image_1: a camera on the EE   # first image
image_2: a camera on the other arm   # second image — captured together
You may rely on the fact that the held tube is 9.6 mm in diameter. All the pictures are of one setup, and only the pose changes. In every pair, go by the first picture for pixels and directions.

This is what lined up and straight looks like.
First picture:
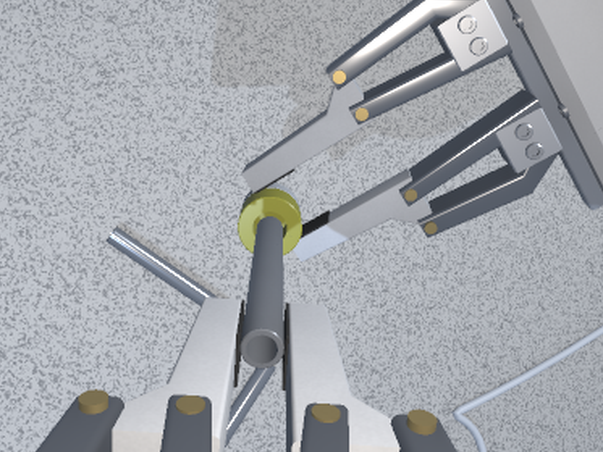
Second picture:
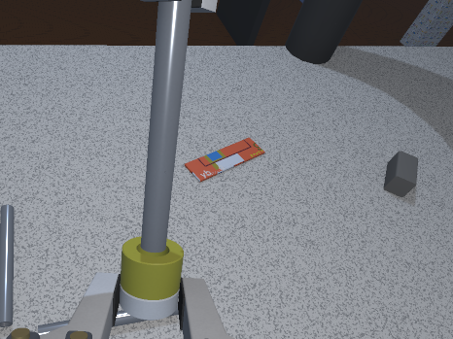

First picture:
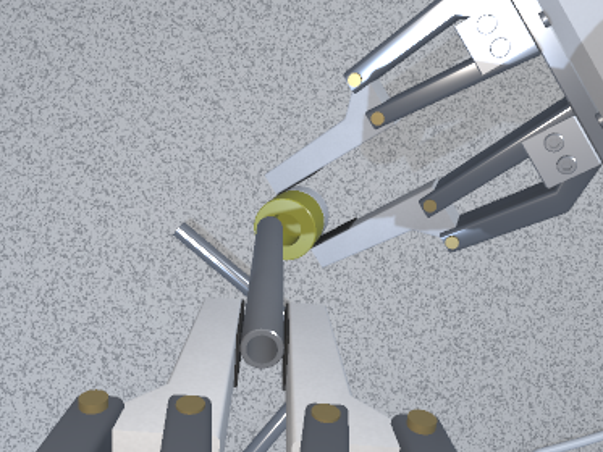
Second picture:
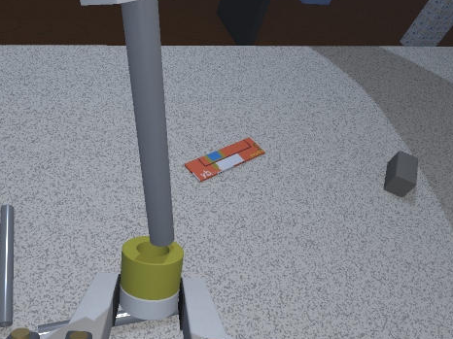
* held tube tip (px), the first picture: (269, 229)
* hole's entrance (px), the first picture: (284, 230)
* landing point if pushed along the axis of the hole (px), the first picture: (271, 227)
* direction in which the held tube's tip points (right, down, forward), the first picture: [0.01, -0.28, 0.96]

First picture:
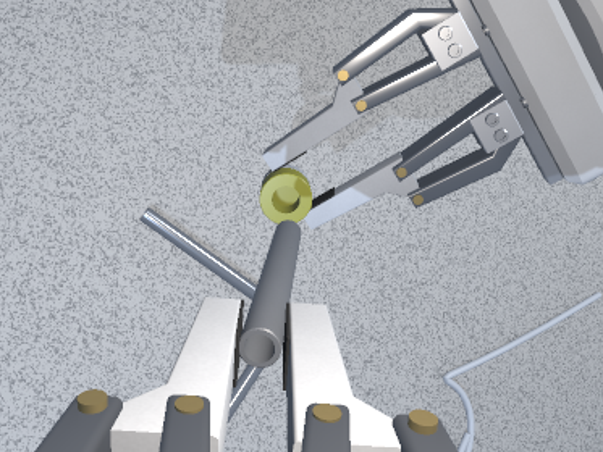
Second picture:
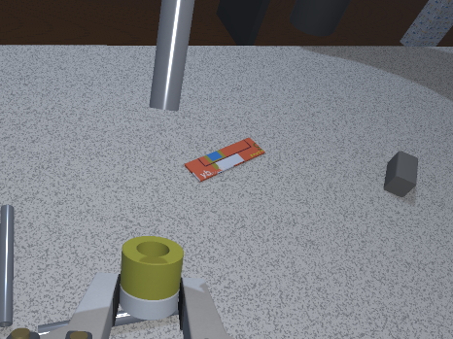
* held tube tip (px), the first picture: (288, 232)
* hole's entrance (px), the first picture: (285, 199)
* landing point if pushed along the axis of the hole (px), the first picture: (286, 200)
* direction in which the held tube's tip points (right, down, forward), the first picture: [0.09, -0.26, 0.96]
